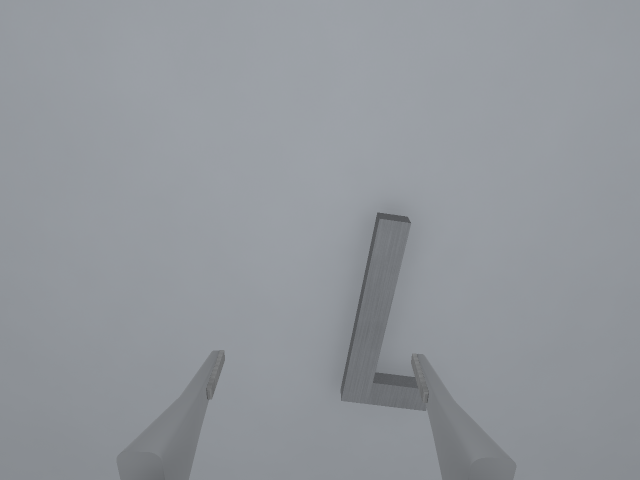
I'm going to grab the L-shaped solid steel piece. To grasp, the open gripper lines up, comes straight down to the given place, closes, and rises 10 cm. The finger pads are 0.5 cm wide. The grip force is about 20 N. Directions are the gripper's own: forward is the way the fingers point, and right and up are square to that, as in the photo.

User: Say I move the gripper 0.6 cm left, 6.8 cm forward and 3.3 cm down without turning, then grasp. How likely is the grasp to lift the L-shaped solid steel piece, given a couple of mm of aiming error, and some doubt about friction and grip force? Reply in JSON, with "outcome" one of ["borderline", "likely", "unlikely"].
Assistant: {"outcome": "unlikely"}

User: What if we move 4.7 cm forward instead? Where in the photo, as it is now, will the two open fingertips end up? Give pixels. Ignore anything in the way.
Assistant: (244, 297) and (393, 299)

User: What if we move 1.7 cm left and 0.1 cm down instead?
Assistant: (182, 355) and (368, 358)
